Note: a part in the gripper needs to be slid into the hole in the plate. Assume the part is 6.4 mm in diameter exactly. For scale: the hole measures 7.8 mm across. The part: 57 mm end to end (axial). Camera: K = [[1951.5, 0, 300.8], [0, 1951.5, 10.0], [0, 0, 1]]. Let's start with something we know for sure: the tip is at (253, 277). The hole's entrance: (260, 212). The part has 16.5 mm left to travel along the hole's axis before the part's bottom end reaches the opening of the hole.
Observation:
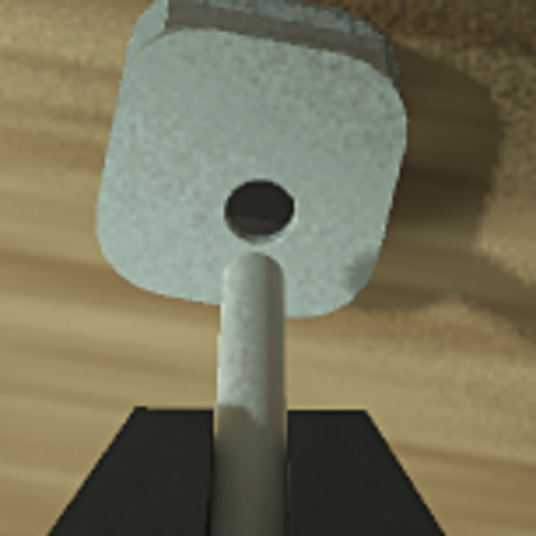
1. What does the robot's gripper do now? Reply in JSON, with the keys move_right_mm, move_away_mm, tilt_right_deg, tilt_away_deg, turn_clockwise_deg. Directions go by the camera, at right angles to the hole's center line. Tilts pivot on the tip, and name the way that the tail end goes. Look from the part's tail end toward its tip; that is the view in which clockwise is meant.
{"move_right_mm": 0.6, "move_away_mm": 0.2, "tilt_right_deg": 0, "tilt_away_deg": 0, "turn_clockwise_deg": 0}
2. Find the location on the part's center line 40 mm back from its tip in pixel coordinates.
(249, 489)
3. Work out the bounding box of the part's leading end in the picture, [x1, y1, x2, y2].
[230, 256, 277, 297]
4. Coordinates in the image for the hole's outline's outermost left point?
(226, 212)
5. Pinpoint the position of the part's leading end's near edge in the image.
(254, 256)
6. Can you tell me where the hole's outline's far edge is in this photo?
(260, 244)
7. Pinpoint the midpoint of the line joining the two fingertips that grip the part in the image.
(250, 465)
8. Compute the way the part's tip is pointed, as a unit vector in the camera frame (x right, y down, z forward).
[-0.01, -0.32, 0.95]
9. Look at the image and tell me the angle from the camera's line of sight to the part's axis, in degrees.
26.5°
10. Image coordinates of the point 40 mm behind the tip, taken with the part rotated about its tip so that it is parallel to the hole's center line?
(249, 489)
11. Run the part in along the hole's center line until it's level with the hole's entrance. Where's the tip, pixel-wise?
(255, 210)
